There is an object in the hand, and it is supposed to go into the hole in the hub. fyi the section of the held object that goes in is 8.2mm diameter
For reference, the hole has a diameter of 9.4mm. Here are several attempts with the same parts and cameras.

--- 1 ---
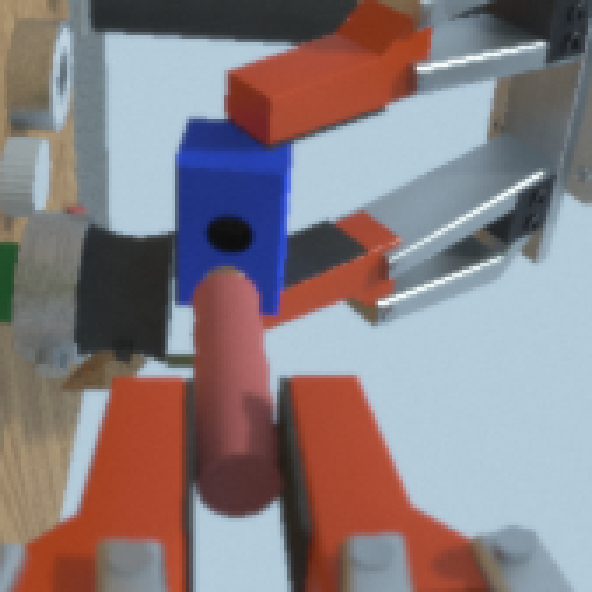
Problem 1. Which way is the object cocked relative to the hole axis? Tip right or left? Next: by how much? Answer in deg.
Left, 7 degrees

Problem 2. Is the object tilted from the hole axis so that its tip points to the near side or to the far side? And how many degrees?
Far side, 13 degrees

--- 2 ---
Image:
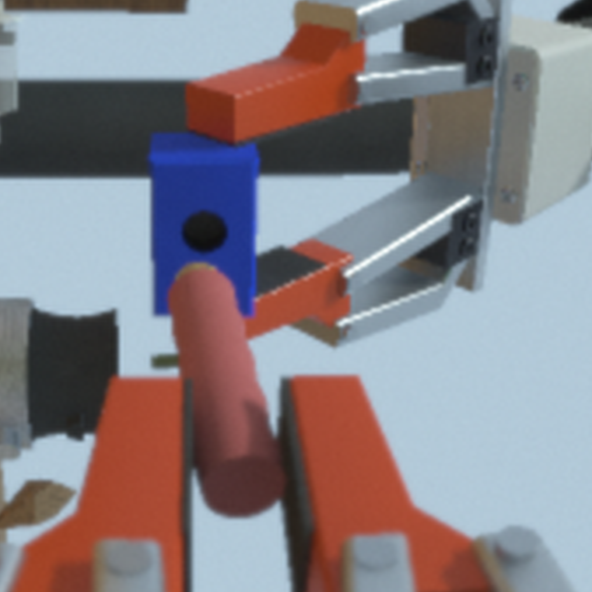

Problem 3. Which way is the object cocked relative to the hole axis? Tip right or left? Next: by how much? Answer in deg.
Left, 6 degrees

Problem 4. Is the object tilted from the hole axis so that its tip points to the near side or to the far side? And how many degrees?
Near side, 2 degrees

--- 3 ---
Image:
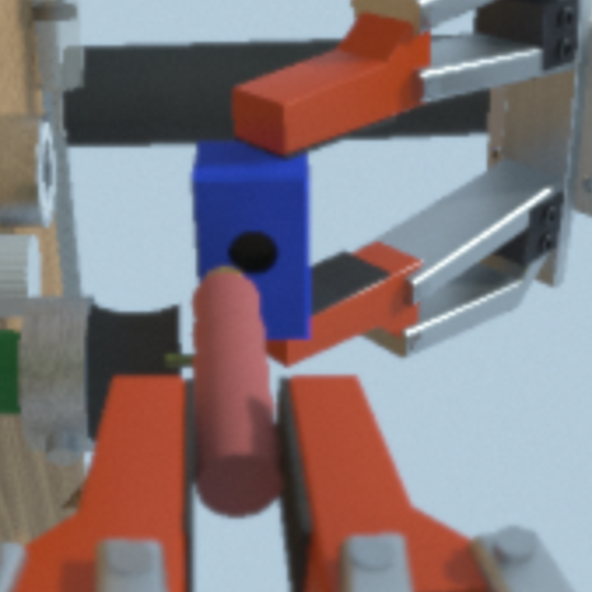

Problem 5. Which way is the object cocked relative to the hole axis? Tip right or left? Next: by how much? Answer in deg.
Left, 5 degrees

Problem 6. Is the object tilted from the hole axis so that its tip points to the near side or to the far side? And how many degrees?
Far side, 3 degrees

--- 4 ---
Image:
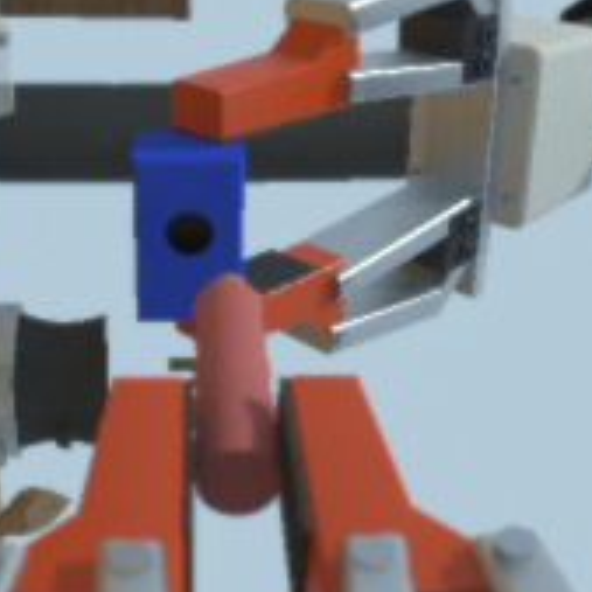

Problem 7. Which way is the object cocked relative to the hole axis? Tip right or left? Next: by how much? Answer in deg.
0 degrees

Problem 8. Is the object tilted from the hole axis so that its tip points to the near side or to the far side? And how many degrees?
Far side, 1 degree

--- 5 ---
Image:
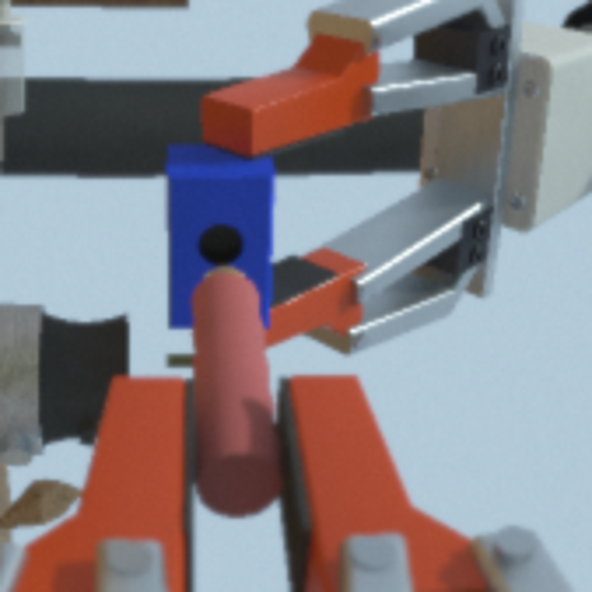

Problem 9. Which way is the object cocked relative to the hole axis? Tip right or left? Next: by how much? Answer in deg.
0 degrees

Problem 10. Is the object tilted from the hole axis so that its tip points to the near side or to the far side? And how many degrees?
0 degrees

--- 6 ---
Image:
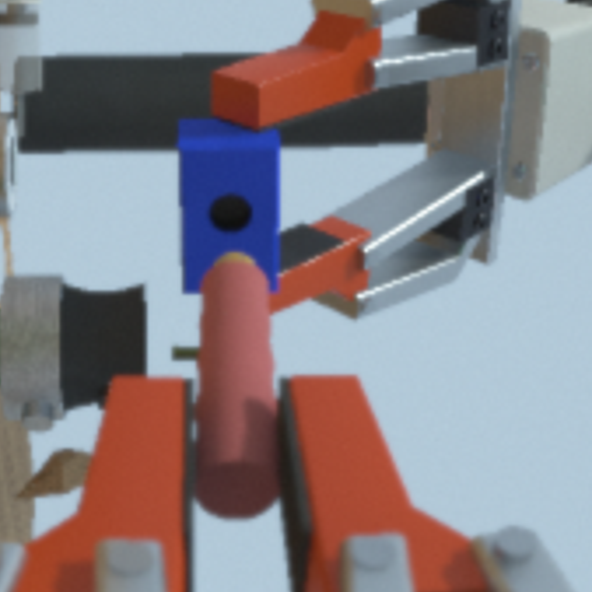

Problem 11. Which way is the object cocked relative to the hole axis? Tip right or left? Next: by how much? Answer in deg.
Right, 1 degree

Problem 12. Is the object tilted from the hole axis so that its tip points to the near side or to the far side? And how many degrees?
Near side, 2 degrees
